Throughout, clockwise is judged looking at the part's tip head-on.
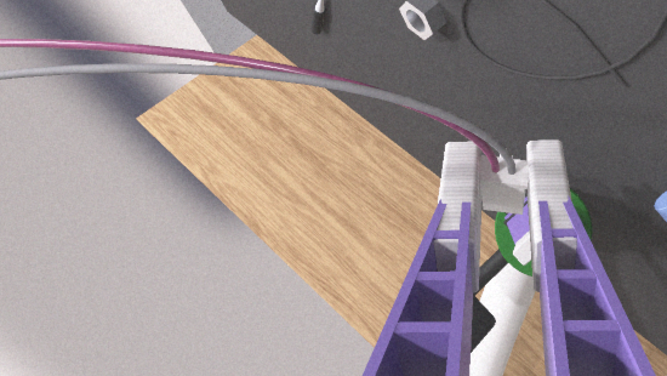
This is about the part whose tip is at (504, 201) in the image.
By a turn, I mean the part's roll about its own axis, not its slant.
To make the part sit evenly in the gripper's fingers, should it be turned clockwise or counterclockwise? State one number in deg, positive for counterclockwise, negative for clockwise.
-9
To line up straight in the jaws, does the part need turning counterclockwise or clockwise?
clockwise
